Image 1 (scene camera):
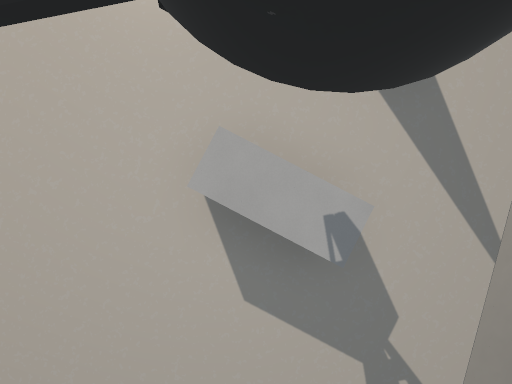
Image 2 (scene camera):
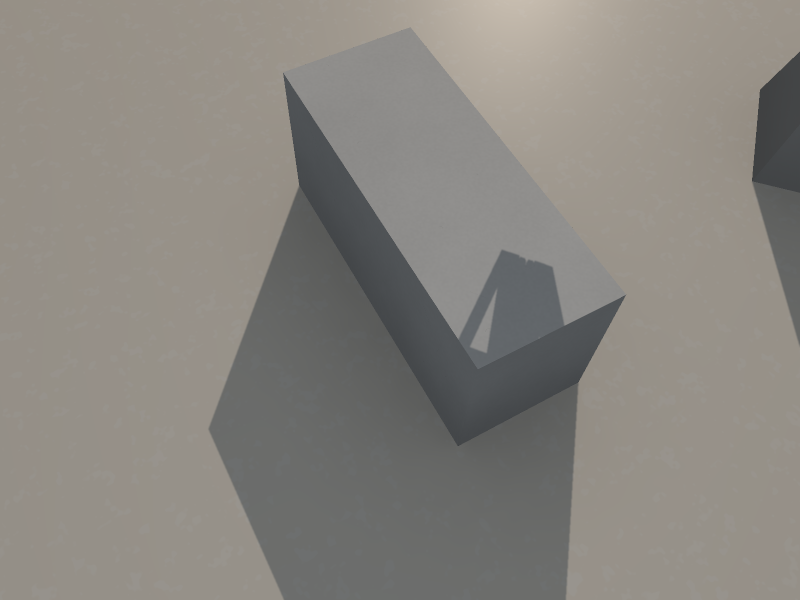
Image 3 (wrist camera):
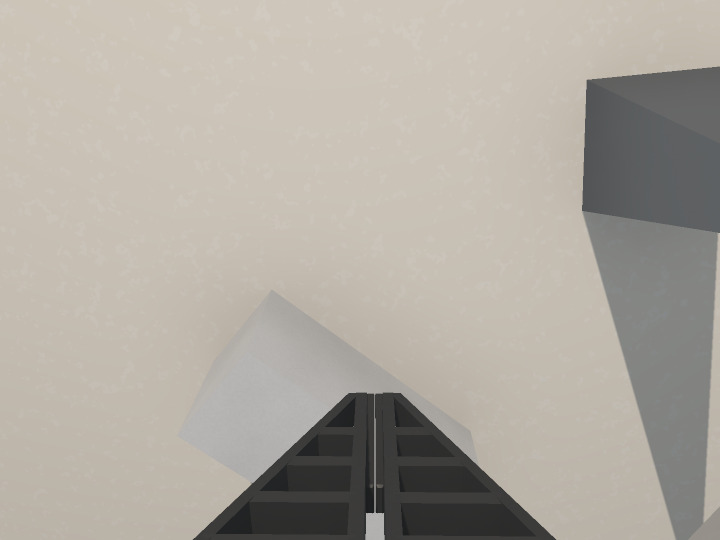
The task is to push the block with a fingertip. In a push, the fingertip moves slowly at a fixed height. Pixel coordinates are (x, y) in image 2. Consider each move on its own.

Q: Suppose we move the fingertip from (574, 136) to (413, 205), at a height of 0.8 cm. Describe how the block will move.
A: It slides, and turns counterclockwise by about 30° (seen from above).

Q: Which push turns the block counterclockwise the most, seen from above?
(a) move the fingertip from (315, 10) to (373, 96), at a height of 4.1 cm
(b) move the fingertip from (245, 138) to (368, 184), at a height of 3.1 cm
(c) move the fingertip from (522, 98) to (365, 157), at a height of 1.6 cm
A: (c)

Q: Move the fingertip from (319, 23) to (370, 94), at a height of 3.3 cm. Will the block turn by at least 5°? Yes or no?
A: No

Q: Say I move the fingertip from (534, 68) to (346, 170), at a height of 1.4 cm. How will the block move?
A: It slides, and turns counterclockwise by about 35° (seen from above).

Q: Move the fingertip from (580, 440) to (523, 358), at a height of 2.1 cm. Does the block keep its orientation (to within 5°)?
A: Yes.
